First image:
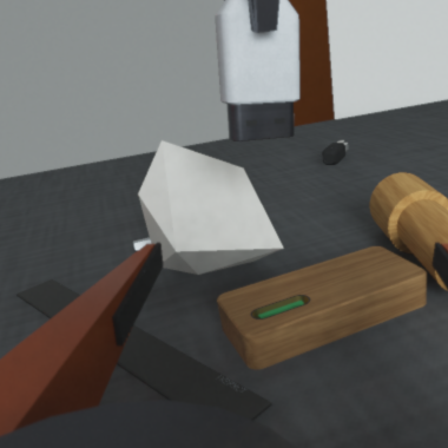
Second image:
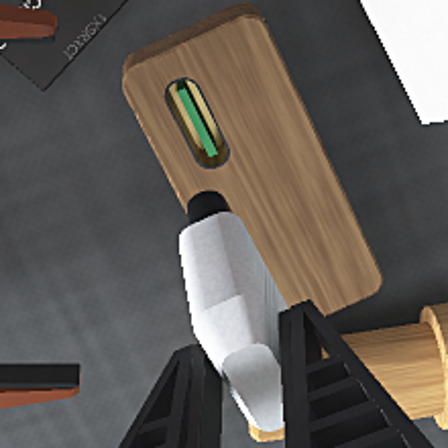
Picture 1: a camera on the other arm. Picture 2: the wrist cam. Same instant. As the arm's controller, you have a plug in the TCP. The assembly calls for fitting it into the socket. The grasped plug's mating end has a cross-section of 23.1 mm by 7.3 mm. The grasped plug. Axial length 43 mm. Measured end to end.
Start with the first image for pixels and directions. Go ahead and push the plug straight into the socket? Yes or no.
No. Swing the plug's back end 5 degrees left and 3 degrees to the near side, pivoting on its tip. Move the plug 1 mm left and 2 mm to the near side. Then slide it straight in.
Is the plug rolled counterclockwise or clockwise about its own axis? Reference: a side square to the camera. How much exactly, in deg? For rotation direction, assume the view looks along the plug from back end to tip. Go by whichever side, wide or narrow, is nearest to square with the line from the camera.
Counterclockwise, 22 degrees
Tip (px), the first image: (262, 137)
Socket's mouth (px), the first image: (280, 306)
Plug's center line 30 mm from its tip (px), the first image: (258, 41)
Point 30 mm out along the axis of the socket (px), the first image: (271, 235)
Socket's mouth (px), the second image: (197, 124)
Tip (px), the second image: (225, 242)
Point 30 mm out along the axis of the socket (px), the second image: (203, 168)
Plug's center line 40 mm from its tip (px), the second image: (260, 374)
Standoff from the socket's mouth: 65 mm
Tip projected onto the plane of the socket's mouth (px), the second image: (207, 128)
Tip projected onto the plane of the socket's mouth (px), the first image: (283, 303)
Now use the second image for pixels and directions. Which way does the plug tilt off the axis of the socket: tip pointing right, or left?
Left
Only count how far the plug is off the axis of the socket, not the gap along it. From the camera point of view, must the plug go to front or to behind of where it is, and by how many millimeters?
To front, 1 mm
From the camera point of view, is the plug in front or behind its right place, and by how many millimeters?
Behind, 1 mm
